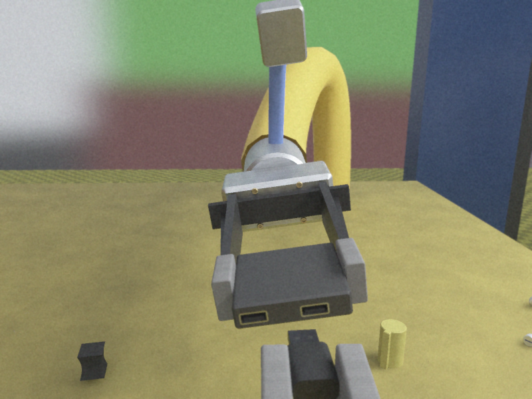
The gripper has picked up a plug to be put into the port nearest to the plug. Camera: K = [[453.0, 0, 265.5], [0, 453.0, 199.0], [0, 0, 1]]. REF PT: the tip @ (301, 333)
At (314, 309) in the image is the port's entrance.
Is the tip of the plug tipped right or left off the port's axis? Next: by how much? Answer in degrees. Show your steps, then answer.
Tip at (301, 333)
30 mm back along its center line: (314, 383)
If it were straight, that would be at (309, 384)
The difference has a component of 5.5 px right
At about 2.76 px/mm, that's 5.5 / 2.76 = 2.0 mm
Its back end leans asin(2.0 / 30) = 4° that way, so its tip points left
Answer: 4 degrees left
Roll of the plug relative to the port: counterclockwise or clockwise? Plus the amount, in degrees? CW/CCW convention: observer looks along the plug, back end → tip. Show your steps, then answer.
Across its tip, its midline runs from (287, 334) to (315, 333)
Matched to the port, that would run from (287, 336) to (315, 331)
So it's rolled about 8° clockwise
Answer: 8 degrees clockwise
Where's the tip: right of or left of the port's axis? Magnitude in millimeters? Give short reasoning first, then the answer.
Tip at (301, 333), port at (314, 309)
Gap along the axis ≈ 22.1 mm
Pushed straight in, it lands at (297, 305)
Its miss has a component of 16.4 px left
Scale that way ≈ 2.12 px/mm
Offset = 16.4 / 2.12 = 7.7 mm
Answer: 7.7 mm left
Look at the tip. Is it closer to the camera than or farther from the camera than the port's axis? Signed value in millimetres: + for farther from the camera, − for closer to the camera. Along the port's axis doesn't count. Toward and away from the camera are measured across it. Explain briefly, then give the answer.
Tip at (301, 333), port at (314, 309)
Gap along the axis ≈ 22.1 mm
Pushed straight in, it lands at (297, 305)
Its miss has a component of 7.3 px closer to the camera
Scale that way ≈ 1.83 px/mm
Offset = 7.3 / 1.83 = 4.0 mm
Answer: -4.0
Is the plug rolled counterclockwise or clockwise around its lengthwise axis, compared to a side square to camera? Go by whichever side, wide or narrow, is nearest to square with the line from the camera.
clockwise
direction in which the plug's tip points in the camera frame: [-0.08, -0.32, 0.94]
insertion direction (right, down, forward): [-0.02, -0.33, 0.94]
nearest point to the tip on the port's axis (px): (320, 338)
